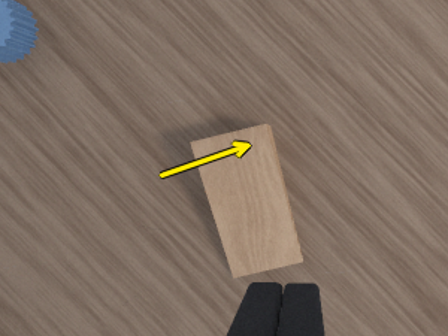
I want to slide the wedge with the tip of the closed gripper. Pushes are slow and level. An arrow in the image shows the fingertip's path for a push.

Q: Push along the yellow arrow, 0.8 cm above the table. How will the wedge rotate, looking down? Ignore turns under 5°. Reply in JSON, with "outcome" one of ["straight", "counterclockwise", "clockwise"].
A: {"outcome": "clockwise"}
